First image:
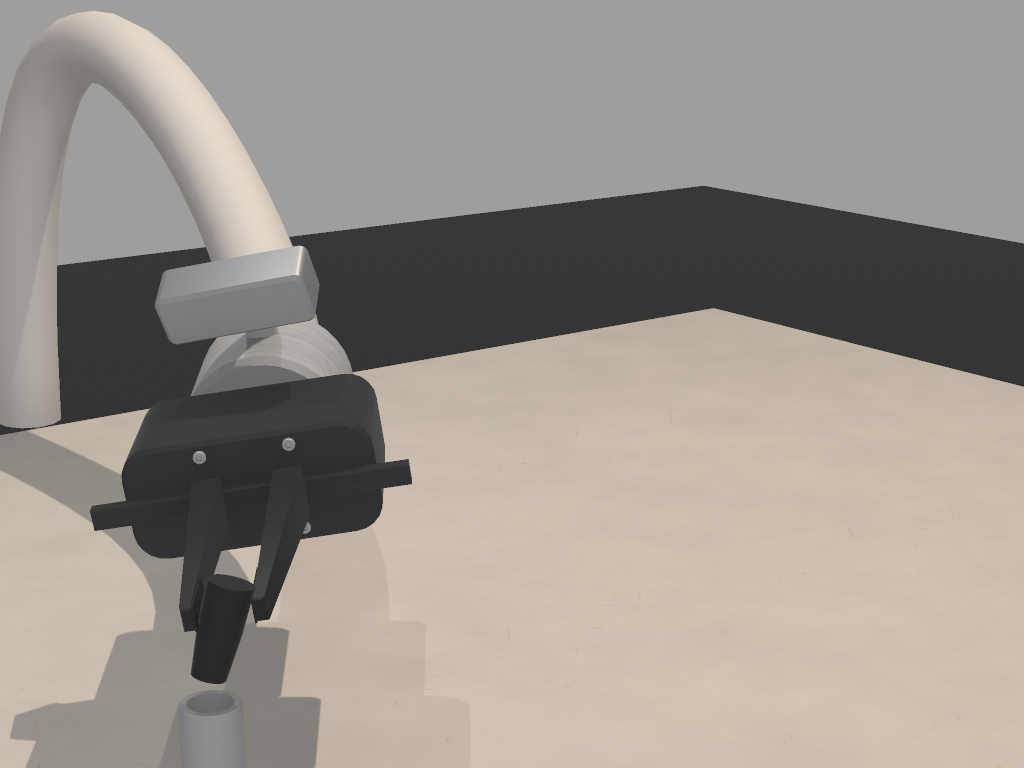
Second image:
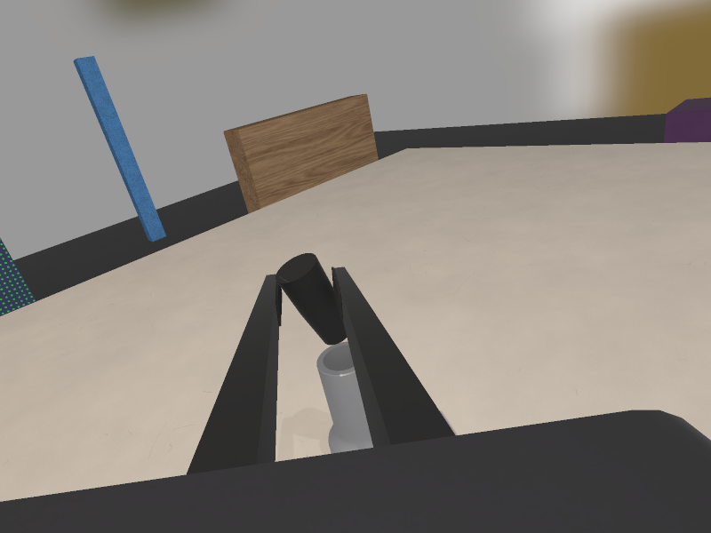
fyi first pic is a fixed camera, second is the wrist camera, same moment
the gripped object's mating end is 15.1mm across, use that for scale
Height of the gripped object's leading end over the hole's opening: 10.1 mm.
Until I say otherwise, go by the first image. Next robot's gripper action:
Tilt the gripped object's top 14.9 degrees to the left and 4.0 degrees toward the viewer, pivoting on its bottom. Move the gripped object 0.2 cm away from the viewer. Then guide it straight in.
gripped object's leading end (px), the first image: (208, 676)
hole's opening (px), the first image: (210, 702)
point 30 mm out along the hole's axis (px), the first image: (207, 618)
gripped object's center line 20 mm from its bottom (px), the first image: (222, 619)
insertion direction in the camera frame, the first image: [0.00, 0.97, 0.26]
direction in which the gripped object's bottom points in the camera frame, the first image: [-0.25, 0.96, 0.14]
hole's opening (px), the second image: (343, 357)
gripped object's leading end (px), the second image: (337, 333)
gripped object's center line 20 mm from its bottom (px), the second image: (313, 294)
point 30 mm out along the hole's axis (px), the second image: (326, 290)
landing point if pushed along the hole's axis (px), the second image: (342, 354)
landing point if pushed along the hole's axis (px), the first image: (209, 705)
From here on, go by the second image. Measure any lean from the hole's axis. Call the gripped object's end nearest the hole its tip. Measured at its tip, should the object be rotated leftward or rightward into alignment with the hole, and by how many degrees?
Leftward, 14.4°
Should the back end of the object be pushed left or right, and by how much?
Right, 14.4°
